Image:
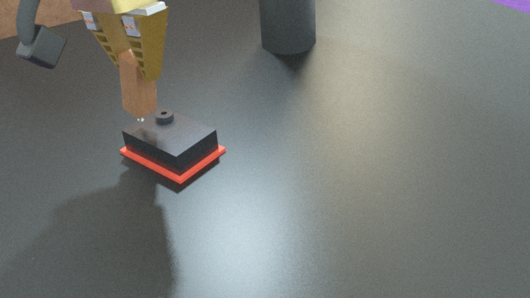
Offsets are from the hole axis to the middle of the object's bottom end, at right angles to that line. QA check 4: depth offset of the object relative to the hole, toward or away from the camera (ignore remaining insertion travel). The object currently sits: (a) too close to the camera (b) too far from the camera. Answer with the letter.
a

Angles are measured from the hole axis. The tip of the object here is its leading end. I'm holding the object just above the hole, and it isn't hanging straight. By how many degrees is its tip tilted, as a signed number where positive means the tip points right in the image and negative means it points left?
-6.9°

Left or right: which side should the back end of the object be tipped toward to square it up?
Left

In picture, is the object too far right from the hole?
No

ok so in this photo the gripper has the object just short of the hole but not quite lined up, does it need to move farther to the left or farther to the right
farther to the right

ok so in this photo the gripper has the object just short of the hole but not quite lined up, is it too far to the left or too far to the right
too far to the left

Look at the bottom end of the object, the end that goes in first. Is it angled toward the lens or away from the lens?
away

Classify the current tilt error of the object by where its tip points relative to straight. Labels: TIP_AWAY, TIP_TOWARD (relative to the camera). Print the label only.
TIP_AWAY
